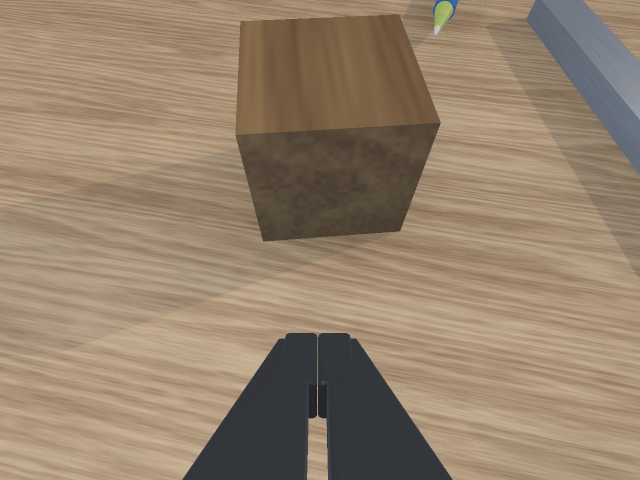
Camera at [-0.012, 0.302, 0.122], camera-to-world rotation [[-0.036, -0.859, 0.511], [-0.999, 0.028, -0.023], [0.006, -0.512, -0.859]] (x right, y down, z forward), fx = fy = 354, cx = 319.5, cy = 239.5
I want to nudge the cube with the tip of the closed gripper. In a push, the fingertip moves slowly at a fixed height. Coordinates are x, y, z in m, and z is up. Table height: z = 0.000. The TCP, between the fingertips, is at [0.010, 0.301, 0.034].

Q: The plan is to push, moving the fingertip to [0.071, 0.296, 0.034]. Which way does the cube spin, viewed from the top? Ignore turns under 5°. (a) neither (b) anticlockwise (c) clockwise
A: a
